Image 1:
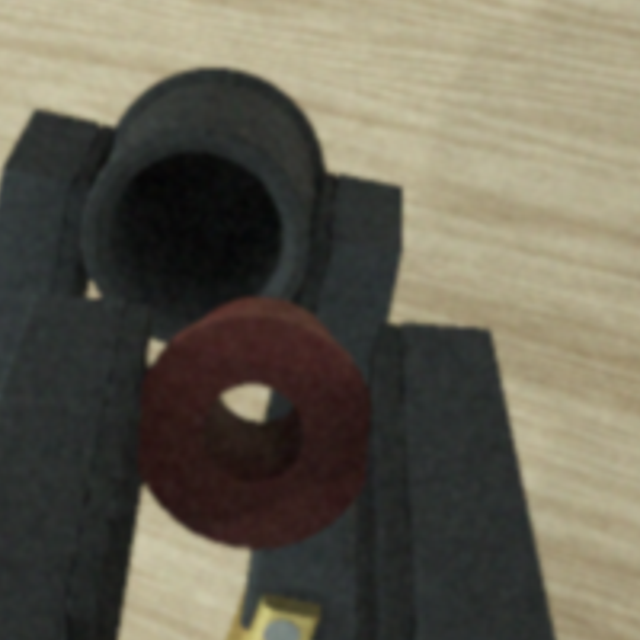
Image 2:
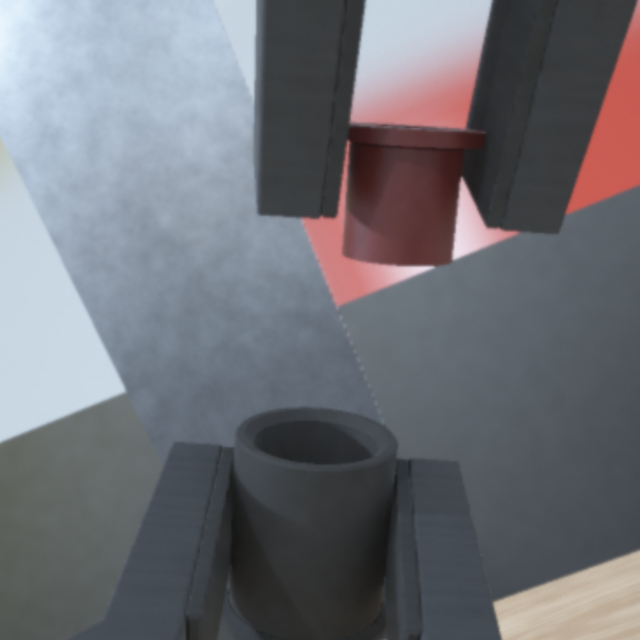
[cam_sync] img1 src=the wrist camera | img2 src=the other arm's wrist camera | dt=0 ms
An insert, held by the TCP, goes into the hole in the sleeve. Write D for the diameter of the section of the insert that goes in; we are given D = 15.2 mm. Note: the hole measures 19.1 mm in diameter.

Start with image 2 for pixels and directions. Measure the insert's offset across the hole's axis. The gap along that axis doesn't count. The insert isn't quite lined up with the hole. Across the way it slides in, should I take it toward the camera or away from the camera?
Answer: away
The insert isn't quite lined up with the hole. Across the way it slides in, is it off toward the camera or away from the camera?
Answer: toward
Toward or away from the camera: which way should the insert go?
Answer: Away from the camera
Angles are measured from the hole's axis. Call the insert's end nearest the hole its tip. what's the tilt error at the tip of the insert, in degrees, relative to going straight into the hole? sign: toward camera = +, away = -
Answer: +3°
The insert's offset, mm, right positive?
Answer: 9.4 mm
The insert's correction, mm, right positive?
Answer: -9.4 mm
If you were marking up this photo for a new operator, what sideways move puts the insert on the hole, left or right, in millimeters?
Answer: Left, 9.4 mm
